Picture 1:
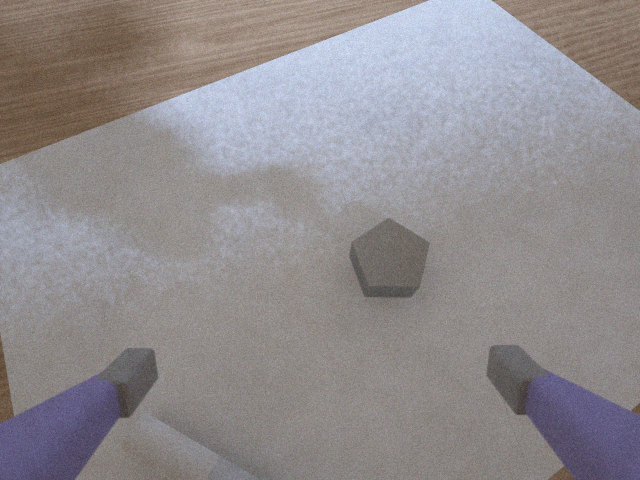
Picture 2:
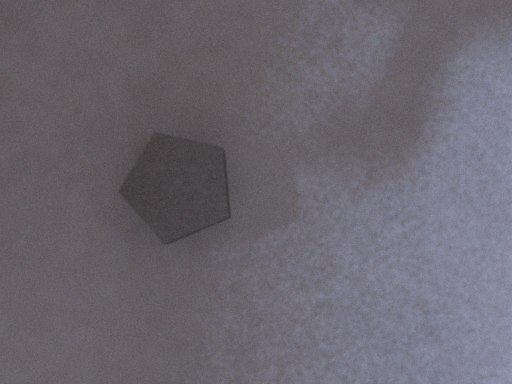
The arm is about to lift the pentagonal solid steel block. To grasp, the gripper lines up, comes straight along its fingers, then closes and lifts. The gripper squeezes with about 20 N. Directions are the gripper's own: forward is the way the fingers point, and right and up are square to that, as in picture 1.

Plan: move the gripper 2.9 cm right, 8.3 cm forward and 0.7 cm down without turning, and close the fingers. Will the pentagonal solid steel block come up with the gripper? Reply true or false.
true

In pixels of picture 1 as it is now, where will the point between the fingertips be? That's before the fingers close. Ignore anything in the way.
[376, 281]

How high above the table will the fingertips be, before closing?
1.0 cm
